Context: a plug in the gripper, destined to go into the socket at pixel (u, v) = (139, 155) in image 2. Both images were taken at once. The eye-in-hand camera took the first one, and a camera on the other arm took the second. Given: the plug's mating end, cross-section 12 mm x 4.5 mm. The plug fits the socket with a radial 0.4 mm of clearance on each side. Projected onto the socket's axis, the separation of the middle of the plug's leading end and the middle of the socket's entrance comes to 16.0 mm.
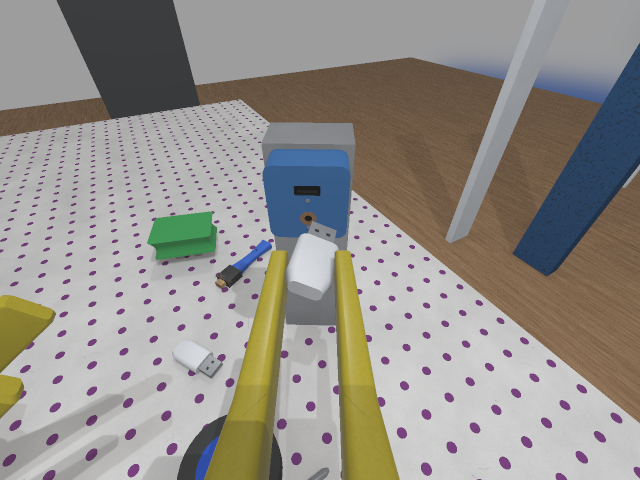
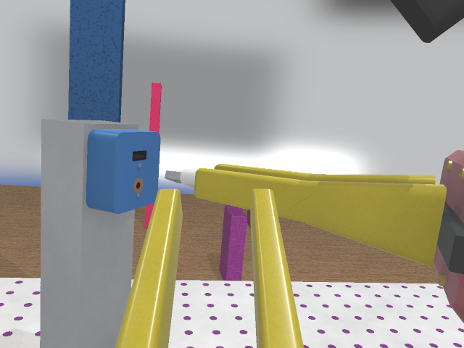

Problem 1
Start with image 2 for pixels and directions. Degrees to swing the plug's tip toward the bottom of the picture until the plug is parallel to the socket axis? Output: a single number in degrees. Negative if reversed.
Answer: -3
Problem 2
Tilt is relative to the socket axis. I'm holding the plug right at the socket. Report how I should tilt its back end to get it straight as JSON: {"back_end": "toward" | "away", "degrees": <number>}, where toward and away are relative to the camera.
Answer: {"back_end": "away", "degrees": 9}
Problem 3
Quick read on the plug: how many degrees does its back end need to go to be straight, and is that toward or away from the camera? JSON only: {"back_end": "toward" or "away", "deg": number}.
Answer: {"back_end": "away", "deg": 9}
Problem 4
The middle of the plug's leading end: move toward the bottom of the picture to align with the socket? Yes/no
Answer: no
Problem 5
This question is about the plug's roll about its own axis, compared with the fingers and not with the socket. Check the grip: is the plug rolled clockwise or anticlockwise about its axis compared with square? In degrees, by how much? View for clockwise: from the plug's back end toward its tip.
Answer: clockwise, 19°
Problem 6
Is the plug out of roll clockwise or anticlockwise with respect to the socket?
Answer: clockwise
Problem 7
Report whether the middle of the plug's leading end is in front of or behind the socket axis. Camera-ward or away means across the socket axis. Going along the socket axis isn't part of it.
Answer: behind
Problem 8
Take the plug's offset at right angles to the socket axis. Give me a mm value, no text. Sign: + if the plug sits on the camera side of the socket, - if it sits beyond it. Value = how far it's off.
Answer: -9.6
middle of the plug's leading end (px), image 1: [323, 229]
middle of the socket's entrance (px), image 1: [307, 190]
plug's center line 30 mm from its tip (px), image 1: [309, 274]
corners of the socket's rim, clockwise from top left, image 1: [293, 185], [320, 186], [320, 195], [294, 195]
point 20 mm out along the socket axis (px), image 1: [304, 216]
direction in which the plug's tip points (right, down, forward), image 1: [0.17, -0.60, 0.78]
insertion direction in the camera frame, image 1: [0.03, -0.67, 0.74]
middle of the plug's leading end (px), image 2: [171, 176]
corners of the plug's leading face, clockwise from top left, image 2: [165, 170], [179, 175], [177, 183], [164, 178]
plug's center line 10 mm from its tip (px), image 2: [186, 178]
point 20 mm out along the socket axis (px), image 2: [171, 160]
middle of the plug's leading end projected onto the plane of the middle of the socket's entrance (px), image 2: [147, 172]
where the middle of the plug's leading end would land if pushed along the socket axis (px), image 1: [323, 208]
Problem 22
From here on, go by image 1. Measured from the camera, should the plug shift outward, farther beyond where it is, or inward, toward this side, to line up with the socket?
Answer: Inward
